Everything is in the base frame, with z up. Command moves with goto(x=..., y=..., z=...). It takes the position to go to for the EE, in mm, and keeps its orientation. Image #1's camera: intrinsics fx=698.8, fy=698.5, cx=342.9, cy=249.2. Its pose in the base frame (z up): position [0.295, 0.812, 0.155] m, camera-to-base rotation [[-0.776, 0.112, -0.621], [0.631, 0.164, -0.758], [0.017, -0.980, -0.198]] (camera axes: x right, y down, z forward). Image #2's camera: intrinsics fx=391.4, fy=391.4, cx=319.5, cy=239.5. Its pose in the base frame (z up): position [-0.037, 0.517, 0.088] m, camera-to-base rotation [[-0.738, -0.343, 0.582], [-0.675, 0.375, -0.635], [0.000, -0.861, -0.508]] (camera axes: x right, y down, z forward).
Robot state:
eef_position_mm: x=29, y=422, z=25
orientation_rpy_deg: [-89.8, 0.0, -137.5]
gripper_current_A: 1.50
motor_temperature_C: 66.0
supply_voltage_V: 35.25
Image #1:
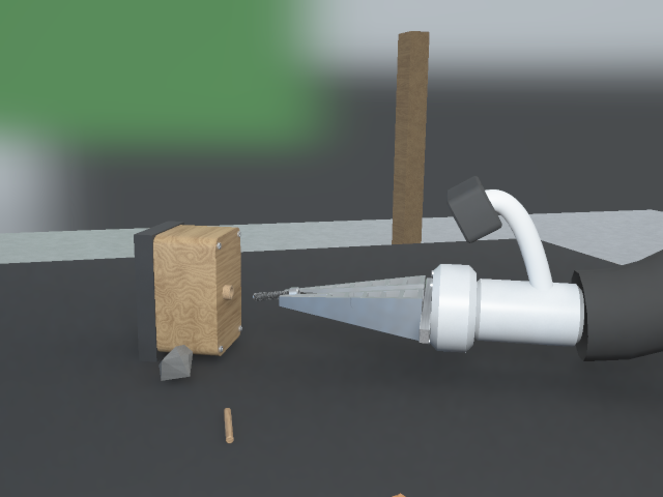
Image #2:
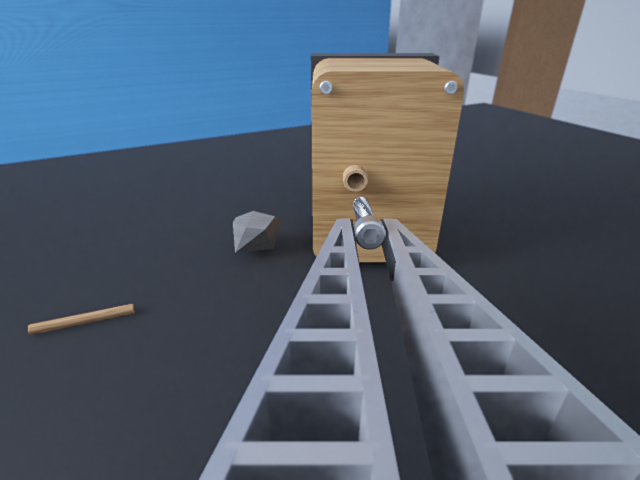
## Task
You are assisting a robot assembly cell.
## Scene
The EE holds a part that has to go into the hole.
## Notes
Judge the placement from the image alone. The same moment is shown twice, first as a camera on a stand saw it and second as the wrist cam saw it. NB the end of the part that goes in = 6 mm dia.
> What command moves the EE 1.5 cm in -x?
goto(x=14, y=422, z=25)
